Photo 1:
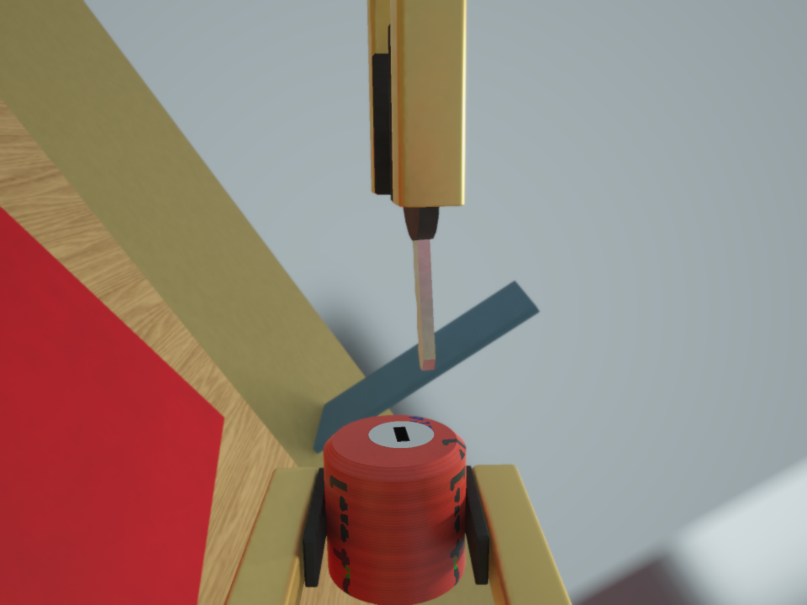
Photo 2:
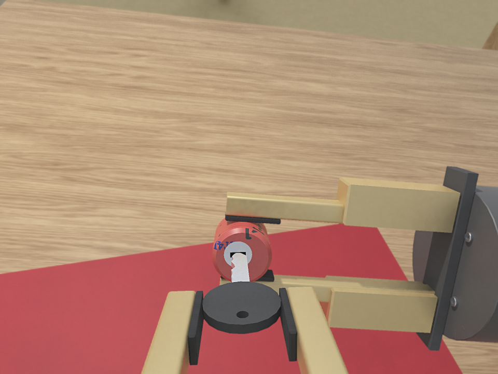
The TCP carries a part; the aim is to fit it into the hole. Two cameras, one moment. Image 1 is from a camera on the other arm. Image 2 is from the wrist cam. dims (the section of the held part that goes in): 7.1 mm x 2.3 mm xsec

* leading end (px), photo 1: (427, 368)
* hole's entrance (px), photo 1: (401, 434)
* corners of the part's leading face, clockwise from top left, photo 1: (420, 367), (431, 365), (433, 369), (422, 370)
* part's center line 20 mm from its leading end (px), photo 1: (422, 268)
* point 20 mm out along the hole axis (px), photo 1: (400, 337)
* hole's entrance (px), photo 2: (237, 254)
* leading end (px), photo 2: (237, 255)
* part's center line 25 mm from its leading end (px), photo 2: (240, 284)
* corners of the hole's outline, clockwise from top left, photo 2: (230, 252), (245, 251), (245, 257), (230, 257)
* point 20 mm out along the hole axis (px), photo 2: (238, 273)
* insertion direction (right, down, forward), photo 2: [-0.02, -0.23, 0.97]
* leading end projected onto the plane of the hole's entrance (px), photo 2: (237, 244)
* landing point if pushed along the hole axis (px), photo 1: (427, 432)
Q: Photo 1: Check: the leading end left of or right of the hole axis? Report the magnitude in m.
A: 0.0052 m right
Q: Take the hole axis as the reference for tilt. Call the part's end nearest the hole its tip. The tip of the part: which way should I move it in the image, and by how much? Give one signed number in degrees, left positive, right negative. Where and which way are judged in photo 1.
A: 3°
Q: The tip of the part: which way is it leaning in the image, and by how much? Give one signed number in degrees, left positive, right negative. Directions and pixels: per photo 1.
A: -3°
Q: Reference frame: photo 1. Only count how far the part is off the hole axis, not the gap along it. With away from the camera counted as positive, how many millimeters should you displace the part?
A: -0.7 mm
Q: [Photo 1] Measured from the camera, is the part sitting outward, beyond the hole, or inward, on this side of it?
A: Outward
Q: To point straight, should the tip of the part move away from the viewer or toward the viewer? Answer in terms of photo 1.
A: toward
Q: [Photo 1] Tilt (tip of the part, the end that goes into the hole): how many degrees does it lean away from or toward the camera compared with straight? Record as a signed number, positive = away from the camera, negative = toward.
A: 2°
